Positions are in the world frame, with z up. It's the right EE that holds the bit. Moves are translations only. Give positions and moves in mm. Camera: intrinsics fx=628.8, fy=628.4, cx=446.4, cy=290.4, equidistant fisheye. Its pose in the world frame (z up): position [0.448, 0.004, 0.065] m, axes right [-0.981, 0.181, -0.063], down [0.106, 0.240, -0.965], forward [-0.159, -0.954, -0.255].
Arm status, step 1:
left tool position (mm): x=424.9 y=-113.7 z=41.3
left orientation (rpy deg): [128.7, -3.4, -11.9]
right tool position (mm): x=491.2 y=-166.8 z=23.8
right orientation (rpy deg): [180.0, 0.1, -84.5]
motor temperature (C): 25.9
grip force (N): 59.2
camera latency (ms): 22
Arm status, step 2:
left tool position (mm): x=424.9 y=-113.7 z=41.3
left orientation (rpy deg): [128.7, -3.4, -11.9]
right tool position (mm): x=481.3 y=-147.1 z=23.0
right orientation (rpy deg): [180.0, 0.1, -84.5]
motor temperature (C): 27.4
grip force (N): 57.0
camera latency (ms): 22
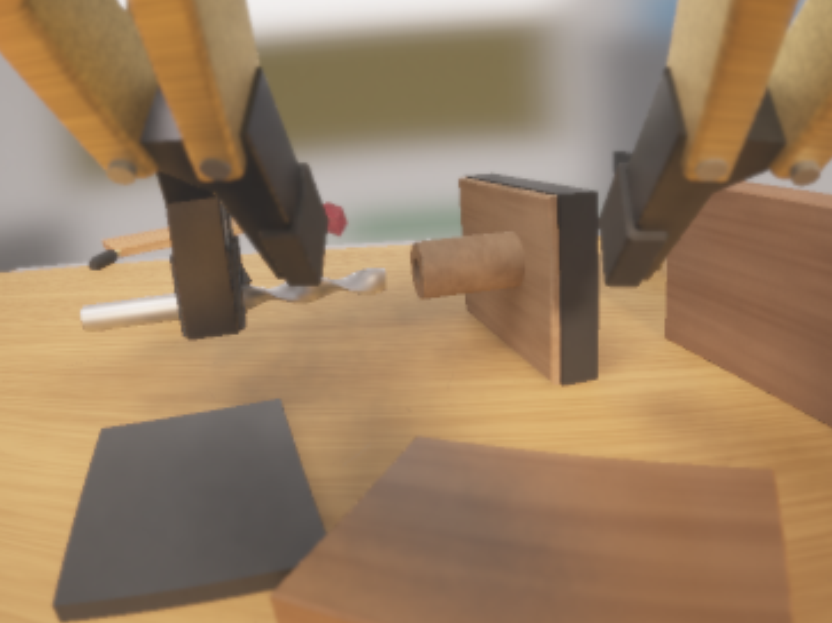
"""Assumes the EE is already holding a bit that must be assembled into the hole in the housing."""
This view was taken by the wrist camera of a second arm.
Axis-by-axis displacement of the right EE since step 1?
x=-9.9 y=19.7 z=-0.8
